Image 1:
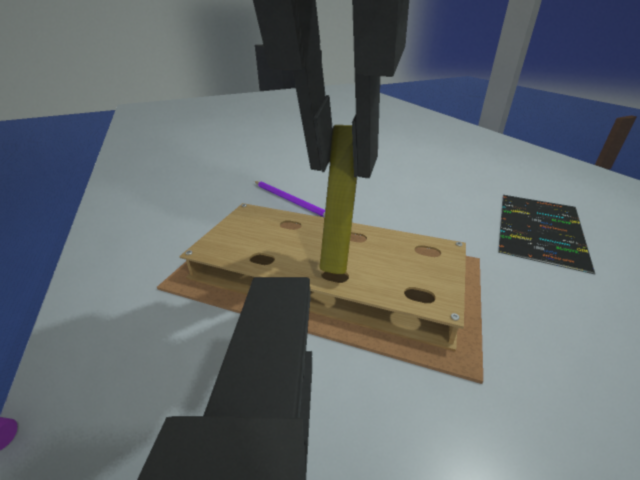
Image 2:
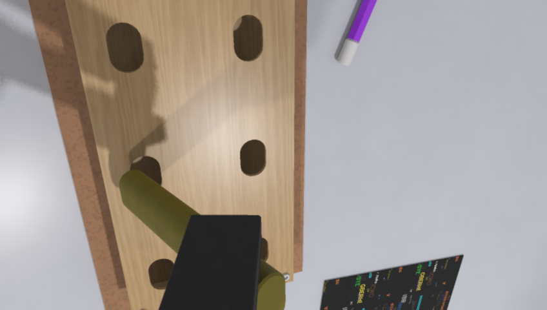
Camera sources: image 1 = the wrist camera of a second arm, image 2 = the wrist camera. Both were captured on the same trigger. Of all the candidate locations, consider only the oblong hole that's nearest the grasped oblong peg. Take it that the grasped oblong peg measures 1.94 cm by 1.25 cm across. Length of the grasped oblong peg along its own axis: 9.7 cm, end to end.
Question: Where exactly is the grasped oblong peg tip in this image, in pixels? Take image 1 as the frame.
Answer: [332, 270]
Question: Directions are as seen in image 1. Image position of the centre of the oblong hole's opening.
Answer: [335, 275]
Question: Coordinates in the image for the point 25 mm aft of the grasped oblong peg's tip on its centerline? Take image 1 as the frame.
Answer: [336, 235]
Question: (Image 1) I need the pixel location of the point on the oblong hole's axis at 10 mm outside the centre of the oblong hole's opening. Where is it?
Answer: [335, 264]
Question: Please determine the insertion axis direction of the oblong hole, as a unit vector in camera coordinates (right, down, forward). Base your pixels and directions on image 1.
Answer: [0.01, 0.83, 0.56]
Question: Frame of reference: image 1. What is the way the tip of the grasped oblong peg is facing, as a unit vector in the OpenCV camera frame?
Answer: [-0.09, 0.97, 0.23]
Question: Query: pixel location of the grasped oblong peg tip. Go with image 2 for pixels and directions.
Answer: [133, 188]
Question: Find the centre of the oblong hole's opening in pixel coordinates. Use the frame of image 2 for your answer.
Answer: [146, 175]
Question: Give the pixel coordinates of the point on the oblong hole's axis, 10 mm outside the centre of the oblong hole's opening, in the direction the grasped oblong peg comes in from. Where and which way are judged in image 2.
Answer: [148, 185]
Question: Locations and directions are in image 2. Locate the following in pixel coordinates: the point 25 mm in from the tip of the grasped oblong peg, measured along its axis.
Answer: [158, 209]
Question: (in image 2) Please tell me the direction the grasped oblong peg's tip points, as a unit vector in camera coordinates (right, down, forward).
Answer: [-0.66, -0.29, 0.70]
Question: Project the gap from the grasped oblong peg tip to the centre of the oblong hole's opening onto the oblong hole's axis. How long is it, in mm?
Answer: 10.0 mm
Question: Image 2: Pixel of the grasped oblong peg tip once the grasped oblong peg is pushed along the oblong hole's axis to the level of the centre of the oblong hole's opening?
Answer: [132, 179]
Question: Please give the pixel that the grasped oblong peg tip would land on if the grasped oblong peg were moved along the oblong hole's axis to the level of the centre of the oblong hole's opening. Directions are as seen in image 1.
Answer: [332, 281]
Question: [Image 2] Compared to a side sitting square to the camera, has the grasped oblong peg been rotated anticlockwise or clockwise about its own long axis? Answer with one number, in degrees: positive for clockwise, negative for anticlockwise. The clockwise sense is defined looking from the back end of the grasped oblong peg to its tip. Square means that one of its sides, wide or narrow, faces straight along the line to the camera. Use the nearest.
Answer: 34
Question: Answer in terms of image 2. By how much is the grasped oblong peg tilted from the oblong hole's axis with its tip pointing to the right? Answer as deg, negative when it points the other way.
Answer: -22
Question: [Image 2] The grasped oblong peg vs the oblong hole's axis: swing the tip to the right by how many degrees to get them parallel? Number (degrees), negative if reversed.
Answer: 22
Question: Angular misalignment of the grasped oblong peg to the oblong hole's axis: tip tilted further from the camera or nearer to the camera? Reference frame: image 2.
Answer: further
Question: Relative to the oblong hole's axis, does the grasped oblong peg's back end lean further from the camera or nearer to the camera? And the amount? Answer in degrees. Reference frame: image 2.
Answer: nearer, 2°
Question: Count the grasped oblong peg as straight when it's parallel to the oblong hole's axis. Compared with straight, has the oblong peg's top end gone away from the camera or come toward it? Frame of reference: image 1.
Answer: Away
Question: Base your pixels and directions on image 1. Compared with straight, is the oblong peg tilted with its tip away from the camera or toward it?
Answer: It's tilted with its tip toward the camera.
